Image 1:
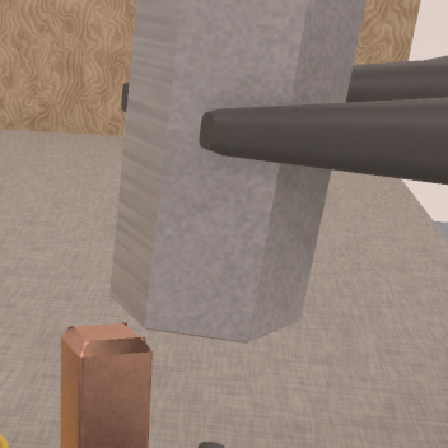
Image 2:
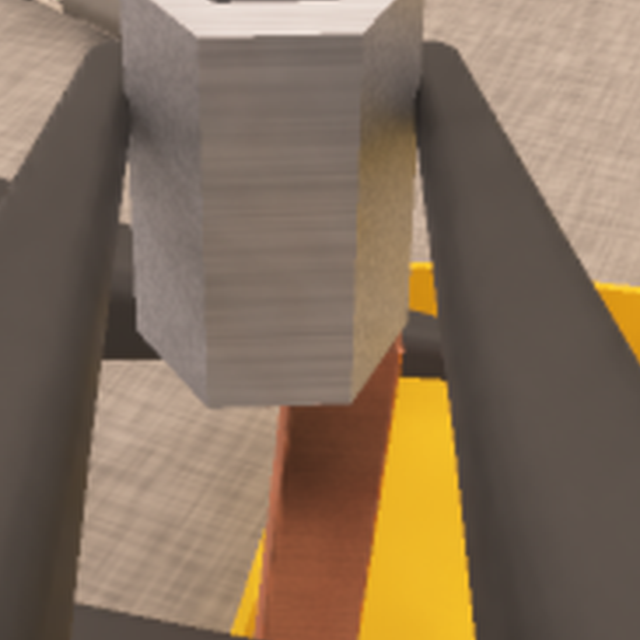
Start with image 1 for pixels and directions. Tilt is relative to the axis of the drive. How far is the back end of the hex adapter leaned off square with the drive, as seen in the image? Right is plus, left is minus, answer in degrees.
4°
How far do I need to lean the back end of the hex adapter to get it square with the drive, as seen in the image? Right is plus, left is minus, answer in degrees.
-4°
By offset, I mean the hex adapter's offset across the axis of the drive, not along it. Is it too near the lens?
Yes
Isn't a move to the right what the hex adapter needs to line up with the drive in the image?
No
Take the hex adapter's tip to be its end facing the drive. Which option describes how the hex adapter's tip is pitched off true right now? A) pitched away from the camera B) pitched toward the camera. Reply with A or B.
A
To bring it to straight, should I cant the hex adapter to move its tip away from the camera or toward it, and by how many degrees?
Tip toward the camera, 4°
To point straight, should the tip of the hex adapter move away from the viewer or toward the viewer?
toward
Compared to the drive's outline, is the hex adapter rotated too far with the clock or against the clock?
against
